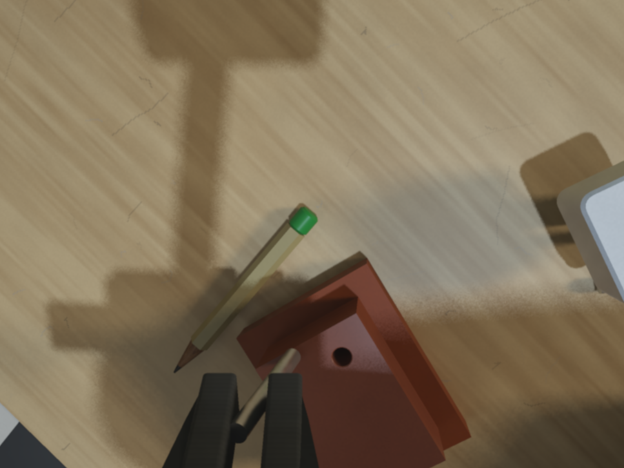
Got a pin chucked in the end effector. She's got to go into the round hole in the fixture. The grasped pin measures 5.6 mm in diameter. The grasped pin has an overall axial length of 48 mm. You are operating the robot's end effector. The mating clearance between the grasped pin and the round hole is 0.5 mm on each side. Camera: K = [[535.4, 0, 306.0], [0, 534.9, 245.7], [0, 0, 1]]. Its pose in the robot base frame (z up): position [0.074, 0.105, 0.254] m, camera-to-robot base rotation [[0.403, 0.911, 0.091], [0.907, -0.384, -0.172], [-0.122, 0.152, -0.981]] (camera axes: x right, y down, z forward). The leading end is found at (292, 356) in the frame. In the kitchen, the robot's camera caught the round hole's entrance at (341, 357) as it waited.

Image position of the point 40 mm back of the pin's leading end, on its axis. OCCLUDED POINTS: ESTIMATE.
(248, 416)

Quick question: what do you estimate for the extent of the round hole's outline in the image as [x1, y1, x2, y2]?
[332, 347, 351, 366]

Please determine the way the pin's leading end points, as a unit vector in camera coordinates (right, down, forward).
[0.26, -0.20, 0.94]

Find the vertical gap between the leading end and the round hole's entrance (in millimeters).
2.0 mm

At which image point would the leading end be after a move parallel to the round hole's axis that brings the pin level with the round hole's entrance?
(293, 354)

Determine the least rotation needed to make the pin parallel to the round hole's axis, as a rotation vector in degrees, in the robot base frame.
[-9, 0, 0]

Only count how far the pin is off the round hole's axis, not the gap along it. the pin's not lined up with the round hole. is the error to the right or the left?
to the left

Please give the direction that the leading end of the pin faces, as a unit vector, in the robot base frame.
[0.01, 0.16, -0.99]

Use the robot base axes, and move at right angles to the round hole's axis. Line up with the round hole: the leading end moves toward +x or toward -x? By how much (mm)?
+x, 6.8 mm

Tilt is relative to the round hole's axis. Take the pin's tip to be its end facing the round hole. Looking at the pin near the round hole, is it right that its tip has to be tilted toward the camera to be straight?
No

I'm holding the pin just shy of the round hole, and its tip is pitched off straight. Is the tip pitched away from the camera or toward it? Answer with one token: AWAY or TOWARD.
TOWARD

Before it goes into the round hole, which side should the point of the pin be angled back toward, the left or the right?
It should be angled back toward the left.

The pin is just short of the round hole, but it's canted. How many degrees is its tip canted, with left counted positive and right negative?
-7°
